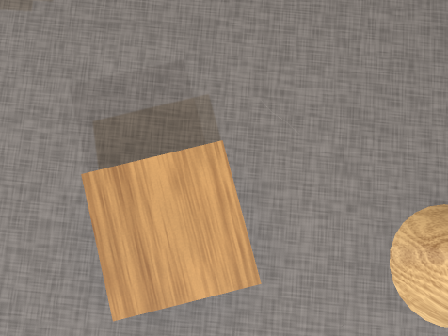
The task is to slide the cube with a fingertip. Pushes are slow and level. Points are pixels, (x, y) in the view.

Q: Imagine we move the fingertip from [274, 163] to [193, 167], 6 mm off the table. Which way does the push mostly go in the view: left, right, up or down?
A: left

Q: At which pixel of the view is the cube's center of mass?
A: [169, 232]

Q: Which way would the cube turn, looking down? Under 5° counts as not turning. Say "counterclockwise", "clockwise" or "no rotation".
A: counterclockwise
